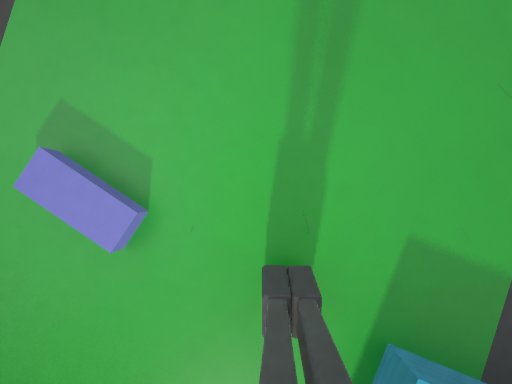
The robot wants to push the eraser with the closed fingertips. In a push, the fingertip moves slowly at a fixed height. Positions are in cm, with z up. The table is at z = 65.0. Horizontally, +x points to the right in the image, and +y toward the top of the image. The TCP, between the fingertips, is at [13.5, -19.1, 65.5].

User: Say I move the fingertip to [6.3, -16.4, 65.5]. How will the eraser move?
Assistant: It slides along with almost no turn.
